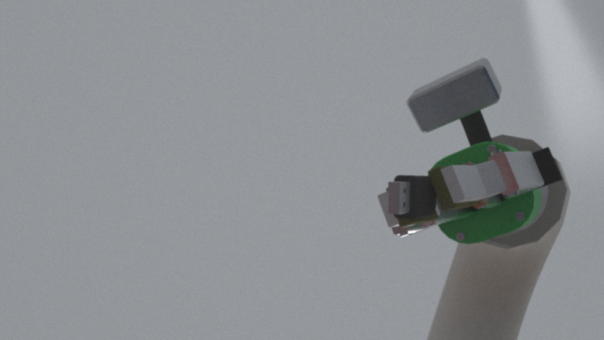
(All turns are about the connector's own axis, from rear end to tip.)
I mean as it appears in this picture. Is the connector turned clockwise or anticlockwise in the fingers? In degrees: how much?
clockwise, 23°
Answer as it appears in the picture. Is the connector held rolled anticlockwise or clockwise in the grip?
clockwise
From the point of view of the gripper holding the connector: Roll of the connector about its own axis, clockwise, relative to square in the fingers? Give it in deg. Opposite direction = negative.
-23
